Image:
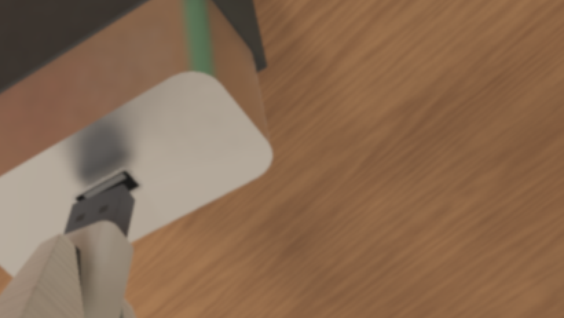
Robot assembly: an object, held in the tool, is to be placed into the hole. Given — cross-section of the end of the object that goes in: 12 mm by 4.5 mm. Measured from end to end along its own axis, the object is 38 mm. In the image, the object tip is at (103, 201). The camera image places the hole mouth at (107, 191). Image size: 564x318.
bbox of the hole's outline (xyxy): [74, 169, 140, 213]
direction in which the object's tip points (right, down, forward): [0.19, -0.55, 0.81]
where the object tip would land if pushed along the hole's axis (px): (104, 184)
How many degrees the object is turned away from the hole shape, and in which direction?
3° clockwise
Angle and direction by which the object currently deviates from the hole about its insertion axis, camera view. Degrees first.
3° clockwise
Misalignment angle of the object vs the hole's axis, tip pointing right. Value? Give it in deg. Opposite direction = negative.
+8
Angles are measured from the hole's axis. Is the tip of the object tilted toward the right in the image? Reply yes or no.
yes
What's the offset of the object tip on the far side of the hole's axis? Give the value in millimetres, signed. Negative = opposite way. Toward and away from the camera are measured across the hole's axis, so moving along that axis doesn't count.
-1.8
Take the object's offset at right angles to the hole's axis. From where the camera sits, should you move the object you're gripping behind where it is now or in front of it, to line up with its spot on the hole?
Behind
